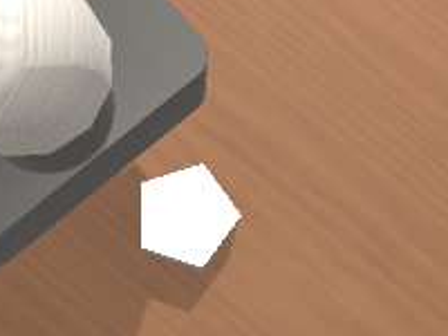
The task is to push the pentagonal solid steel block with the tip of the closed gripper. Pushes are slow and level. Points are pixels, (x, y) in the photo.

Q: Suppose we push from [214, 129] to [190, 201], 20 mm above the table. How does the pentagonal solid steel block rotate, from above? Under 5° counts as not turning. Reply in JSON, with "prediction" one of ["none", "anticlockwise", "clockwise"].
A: {"prediction": "none"}
